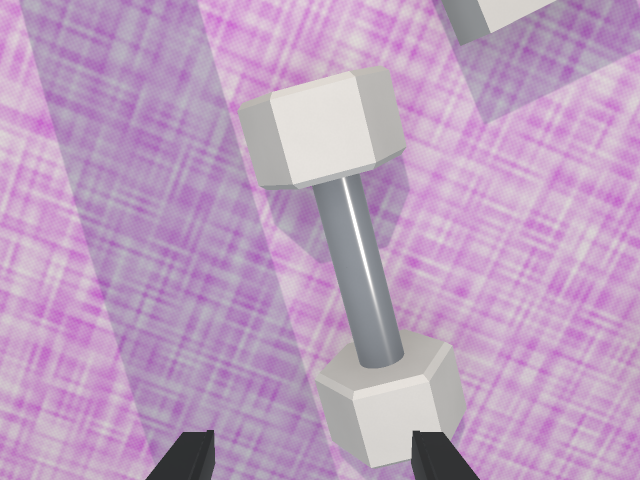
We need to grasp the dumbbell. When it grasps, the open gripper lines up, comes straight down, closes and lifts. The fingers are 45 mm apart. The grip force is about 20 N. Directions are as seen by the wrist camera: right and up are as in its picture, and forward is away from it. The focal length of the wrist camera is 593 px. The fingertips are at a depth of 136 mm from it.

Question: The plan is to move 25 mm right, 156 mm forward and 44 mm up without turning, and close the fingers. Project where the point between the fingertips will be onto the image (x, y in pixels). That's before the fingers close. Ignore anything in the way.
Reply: (368, 247)

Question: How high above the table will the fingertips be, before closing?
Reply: 38 mm

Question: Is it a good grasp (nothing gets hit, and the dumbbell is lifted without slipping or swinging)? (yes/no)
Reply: no
